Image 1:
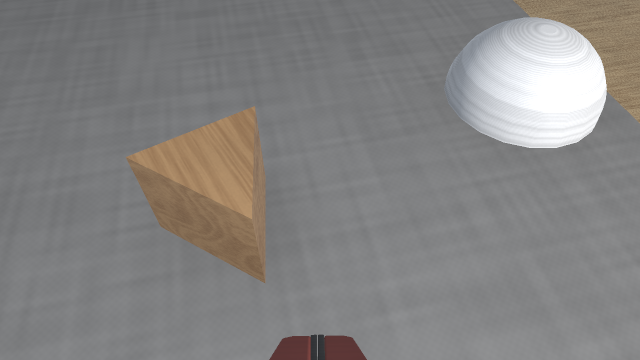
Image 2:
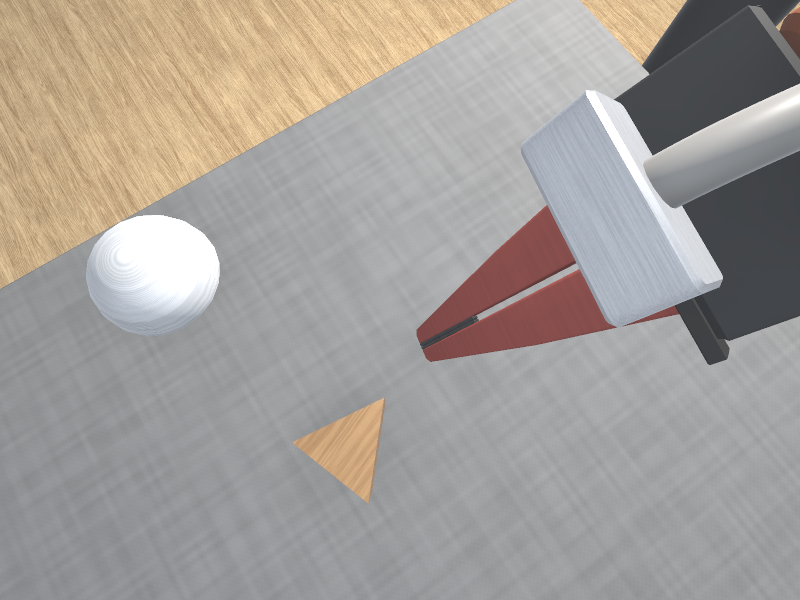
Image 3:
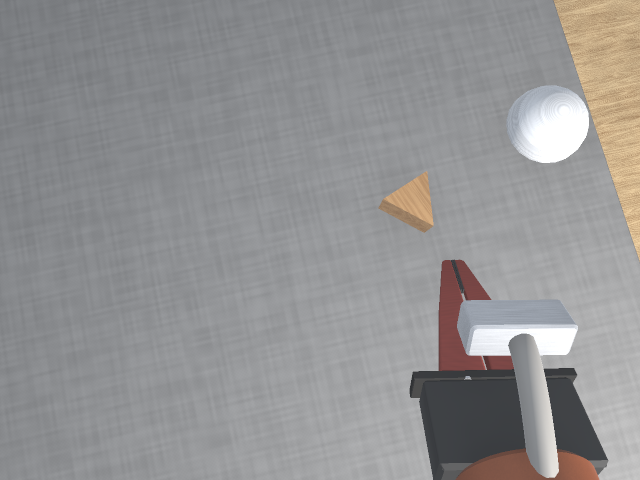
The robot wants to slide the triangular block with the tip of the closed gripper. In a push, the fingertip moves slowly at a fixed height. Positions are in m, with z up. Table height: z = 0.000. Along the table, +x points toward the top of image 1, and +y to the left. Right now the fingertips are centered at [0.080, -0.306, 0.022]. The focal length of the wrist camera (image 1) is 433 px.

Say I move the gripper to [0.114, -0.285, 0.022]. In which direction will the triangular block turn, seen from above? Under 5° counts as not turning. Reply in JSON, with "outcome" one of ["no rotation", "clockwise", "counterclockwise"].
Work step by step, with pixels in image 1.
The push goes from [317, 342] to [246, 227].
In image 1, it goes mostly up.
The center of mass is at [221, 194]. Projected to the push's height, it's at [219, 186].
The push's line passes through the center of mass.
Pushing up, through the center of mass, slides it with almost no turn.
Answer: {"outcome": "no rotation"}

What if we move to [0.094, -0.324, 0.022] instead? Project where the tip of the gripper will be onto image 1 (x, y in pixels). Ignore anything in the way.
[383, 289]

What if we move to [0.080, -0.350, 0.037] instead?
[513, 318]

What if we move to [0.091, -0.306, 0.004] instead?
[317, 327]
